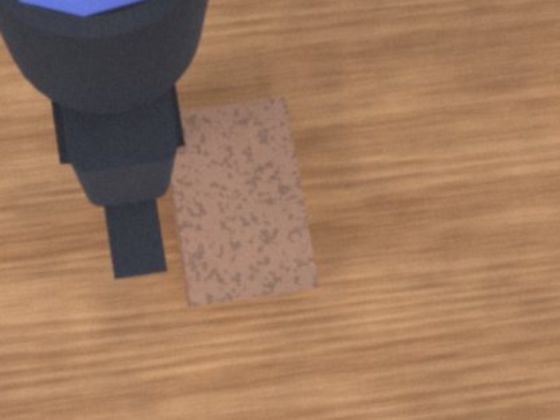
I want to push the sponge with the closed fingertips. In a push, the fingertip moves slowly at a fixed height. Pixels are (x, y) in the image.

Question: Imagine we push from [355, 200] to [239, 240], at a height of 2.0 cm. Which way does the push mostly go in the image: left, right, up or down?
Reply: left

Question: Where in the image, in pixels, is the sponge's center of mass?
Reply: [235, 204]

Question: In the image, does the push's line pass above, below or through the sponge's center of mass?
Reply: Below it

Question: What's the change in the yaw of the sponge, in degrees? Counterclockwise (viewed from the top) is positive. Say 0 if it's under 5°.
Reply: -30
